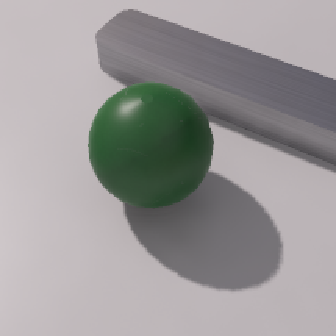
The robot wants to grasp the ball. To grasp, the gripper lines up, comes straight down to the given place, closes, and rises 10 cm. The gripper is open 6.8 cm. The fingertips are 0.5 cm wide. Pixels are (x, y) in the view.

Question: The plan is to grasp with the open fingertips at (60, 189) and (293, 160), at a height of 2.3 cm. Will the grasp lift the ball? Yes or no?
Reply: No
